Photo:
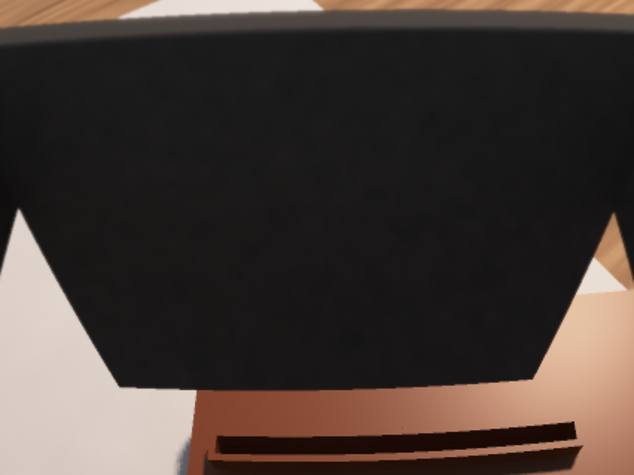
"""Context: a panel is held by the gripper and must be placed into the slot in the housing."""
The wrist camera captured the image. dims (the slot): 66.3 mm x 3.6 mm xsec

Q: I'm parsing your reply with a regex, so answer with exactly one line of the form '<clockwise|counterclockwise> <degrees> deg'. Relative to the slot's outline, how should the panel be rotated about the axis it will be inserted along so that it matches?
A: clockwise 2 deg

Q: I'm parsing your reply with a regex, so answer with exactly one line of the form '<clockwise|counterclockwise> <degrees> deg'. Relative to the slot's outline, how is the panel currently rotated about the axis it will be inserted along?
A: counterclockwise 2 deg

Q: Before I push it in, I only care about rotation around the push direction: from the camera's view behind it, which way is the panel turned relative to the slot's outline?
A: Counterclockwise

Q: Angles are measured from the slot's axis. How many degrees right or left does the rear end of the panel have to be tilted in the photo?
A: 4° left.

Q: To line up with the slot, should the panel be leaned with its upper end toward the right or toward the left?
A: Its upper end should be leaned toward the left.

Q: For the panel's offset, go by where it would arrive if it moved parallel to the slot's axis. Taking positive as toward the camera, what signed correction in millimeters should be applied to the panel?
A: +3.7 mm

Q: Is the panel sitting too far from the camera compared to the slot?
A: Yes

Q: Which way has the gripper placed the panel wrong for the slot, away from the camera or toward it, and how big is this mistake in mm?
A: Away from the camera, 3.7 mm.

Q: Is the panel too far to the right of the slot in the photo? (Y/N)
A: N

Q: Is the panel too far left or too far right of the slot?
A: left
